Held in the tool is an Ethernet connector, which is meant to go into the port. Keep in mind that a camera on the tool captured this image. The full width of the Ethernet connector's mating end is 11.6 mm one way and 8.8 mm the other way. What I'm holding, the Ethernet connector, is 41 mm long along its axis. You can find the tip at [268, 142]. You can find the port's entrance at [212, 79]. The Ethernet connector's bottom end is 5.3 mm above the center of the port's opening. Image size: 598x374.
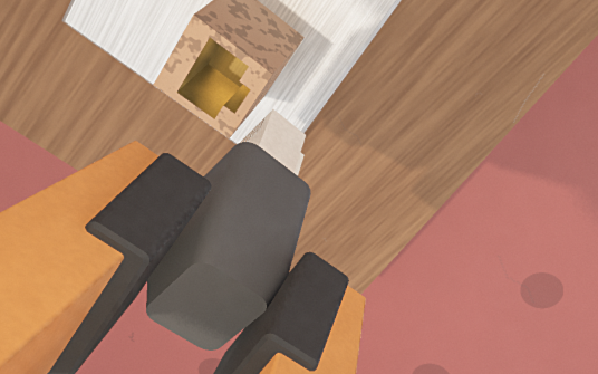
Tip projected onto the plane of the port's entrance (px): [277, 129]
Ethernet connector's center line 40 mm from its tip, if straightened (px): [176, 269]

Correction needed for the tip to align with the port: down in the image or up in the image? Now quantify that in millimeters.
Up, 8.6 mm

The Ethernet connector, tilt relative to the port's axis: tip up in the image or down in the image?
Up

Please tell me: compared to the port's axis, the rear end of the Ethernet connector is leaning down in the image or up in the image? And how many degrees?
Down, 8 degrees

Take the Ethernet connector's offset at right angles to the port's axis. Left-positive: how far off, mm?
-9.6 mm

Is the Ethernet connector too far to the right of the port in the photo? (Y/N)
Y

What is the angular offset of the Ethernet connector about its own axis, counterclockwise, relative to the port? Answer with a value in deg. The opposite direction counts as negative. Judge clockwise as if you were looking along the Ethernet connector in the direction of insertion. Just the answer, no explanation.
-8

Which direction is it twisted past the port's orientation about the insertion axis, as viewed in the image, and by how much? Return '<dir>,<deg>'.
clockwise,8

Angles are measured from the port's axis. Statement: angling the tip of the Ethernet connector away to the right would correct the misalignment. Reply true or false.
true

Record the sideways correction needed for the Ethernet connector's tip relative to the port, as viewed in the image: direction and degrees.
Right, 4°
